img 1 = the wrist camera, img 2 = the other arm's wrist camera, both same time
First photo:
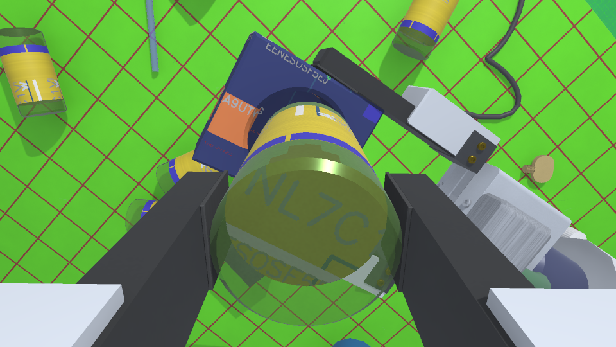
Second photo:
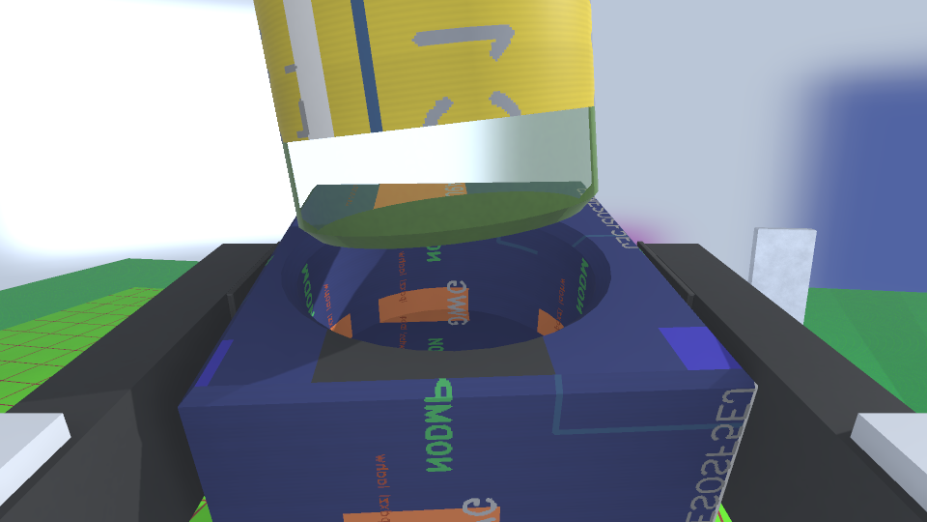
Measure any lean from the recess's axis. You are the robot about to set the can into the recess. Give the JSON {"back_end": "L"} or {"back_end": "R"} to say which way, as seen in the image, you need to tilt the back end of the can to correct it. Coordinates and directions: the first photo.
{"back_end": "R"}
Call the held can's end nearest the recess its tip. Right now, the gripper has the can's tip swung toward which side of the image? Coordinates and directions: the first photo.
Right
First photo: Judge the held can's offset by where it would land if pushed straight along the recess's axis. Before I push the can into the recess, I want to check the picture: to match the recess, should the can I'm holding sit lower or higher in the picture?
higher
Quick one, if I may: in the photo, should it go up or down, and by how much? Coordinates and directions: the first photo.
Up, 1 mm
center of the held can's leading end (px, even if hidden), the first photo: [306, 148]
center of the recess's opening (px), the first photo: [297, 142]
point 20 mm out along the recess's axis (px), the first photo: [307, 154]
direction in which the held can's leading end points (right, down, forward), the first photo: [0.00, -0.34, 0.94]
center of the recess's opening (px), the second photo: [447, 256]
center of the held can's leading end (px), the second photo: [449, 214]
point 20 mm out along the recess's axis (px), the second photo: [446, 130]
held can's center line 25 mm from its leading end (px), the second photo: [427, 33]
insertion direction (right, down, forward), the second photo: [-0.01, 0.90, 0.45]
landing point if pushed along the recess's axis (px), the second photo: [449, 263]
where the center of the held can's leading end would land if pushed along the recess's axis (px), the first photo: [302, 144]
